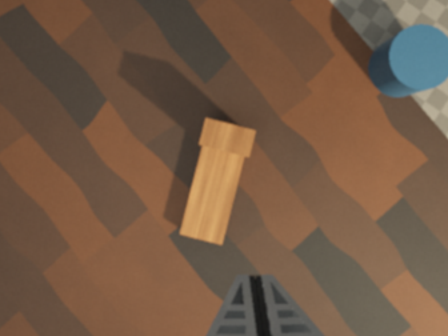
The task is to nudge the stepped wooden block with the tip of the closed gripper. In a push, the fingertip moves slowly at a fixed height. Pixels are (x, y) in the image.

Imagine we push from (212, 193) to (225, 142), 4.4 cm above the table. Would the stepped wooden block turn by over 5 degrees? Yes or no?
No
